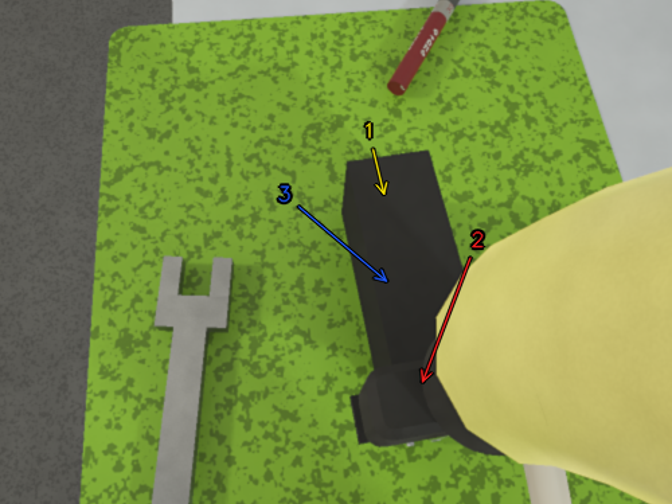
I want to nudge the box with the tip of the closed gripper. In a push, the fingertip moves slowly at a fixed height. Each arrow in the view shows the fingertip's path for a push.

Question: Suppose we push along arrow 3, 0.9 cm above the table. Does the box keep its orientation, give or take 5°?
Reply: No
